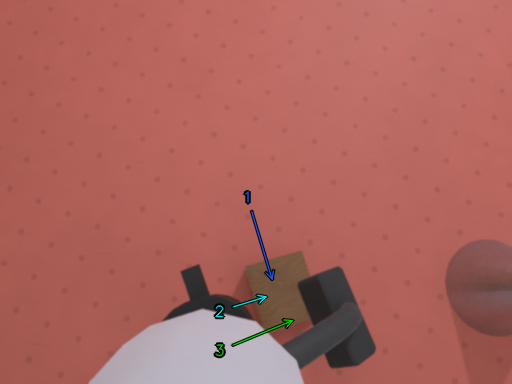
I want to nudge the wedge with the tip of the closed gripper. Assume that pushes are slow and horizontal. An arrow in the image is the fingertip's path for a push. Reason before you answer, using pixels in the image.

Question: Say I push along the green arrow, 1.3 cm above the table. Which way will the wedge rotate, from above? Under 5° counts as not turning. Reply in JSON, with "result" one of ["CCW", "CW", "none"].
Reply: Center of mass: (276, 292)
Path: (232, 345) to (292, 320)
Looking along the push, its line passes 2.5 cm right of the center of mass.
Pushing on the right turns it counterclockwise.
Answer: {"result": "CCW"}
